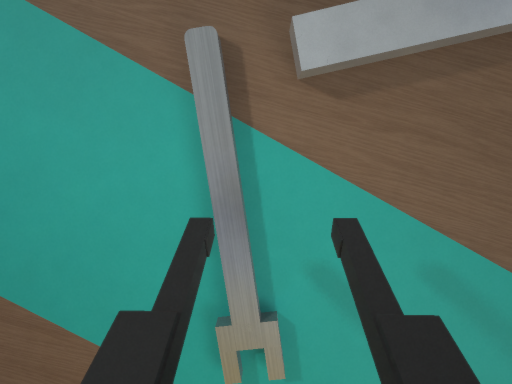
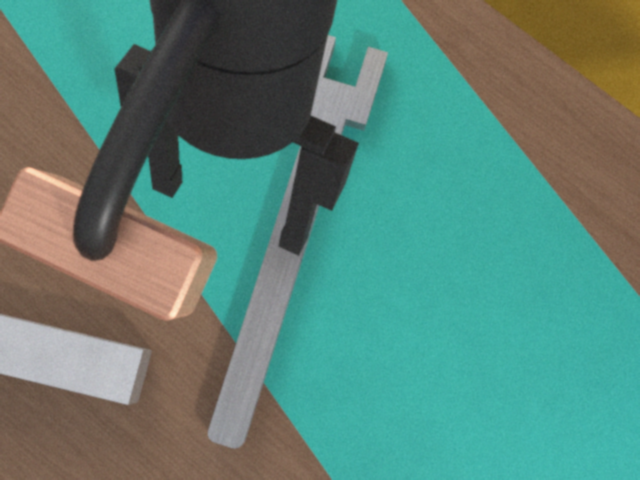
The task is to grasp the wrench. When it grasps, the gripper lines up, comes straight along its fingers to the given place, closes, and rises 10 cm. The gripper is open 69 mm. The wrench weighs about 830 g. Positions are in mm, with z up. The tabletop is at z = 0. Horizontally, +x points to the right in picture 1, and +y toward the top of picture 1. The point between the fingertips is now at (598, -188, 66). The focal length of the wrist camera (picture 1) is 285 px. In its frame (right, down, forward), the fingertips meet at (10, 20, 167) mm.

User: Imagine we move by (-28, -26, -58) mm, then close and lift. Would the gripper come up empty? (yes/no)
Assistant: no
